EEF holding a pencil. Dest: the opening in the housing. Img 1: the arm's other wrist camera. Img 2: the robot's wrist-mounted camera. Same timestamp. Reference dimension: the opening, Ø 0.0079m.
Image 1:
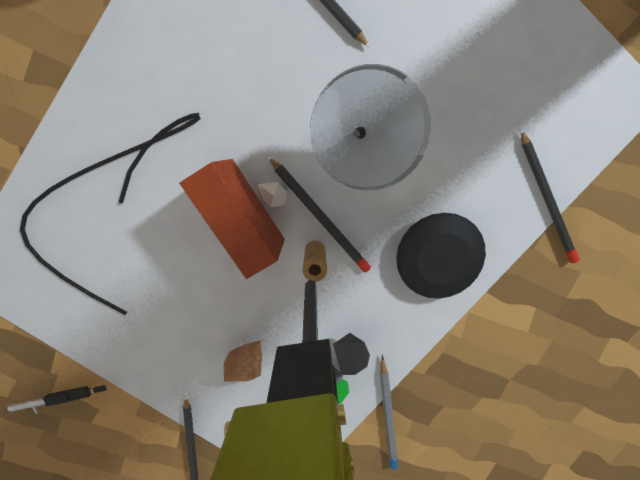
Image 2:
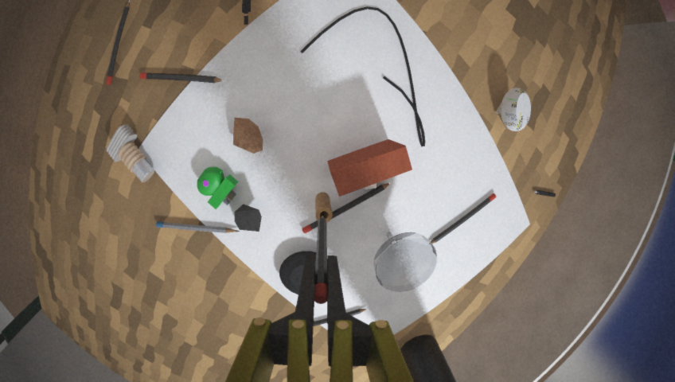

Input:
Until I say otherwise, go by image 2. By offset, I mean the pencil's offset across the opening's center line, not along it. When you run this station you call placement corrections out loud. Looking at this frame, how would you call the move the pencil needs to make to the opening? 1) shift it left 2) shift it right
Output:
2
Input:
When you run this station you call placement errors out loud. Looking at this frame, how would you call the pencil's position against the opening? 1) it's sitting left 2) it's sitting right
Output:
1
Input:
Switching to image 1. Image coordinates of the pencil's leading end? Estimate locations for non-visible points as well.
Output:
(310, 278)
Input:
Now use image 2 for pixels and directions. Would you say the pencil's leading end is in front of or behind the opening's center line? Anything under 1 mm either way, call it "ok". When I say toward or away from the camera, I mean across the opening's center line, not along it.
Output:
In front
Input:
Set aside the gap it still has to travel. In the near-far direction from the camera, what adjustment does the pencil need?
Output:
Move it farther from the camera.
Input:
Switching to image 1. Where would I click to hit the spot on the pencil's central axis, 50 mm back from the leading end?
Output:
(310, 316)
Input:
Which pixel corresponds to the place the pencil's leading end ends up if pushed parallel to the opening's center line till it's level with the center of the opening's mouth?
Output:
(311, 273)
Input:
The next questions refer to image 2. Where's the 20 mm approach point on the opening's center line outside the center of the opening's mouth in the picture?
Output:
(324, 224)
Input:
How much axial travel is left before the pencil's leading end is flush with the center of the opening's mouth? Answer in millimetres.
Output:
9.4 mm
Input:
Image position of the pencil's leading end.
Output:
(322, 216)
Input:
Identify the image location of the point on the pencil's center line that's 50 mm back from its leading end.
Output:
(321, 242)
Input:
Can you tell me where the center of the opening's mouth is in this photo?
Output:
(324, 215)
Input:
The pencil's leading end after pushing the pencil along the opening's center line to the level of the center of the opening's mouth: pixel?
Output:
(322, 212)
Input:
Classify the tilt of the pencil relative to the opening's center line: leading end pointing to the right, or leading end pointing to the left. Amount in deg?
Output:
Right, 2 deg
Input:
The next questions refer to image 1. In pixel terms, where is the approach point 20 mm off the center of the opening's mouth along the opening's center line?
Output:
(314, 281)
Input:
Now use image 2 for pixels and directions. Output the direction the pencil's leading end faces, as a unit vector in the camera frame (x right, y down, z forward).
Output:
[-0.03, -0.29, 0.96]
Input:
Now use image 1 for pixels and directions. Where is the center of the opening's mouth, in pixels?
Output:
(314, 270)
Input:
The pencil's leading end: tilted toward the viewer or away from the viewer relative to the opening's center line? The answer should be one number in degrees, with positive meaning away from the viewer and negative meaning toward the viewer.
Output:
-2
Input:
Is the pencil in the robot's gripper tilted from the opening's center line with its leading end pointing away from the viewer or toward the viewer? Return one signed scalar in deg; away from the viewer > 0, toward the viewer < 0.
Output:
-2
